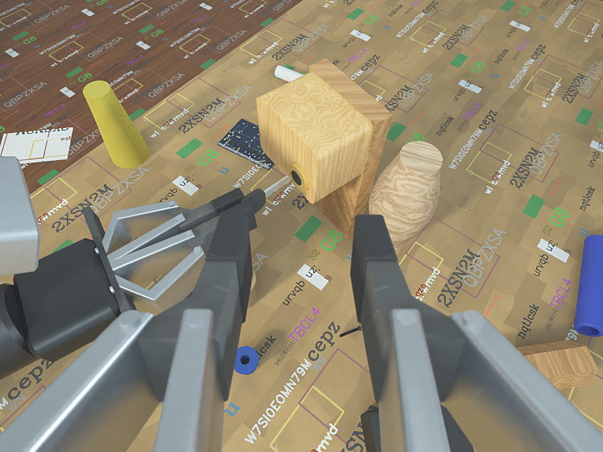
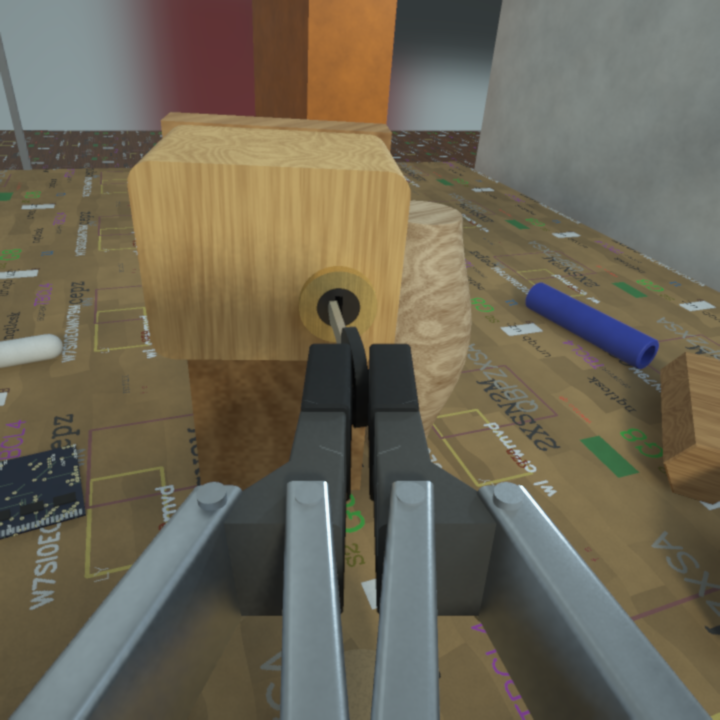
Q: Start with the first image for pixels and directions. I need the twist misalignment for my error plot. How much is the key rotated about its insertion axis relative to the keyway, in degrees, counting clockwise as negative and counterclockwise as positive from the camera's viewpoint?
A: 4°
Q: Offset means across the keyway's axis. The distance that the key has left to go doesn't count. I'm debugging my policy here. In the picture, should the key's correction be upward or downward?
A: Downward
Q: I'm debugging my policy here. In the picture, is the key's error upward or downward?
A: Upward
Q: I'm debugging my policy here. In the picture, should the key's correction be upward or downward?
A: Downward
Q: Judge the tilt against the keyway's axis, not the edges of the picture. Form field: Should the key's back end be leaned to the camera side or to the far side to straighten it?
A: The back end should be leaned 4° to the far side.
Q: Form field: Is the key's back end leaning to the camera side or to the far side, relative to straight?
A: The back end leans 4° to the camera side.
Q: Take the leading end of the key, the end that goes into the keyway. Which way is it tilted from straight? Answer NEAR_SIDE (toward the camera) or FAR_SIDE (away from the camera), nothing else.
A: FAR_SIDE
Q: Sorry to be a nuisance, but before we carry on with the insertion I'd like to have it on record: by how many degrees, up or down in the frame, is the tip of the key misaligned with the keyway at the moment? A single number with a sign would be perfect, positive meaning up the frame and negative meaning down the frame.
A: +4°
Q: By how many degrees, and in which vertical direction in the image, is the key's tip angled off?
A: 4° up
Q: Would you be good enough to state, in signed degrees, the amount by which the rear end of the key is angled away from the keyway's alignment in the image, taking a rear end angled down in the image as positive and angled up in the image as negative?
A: +4°
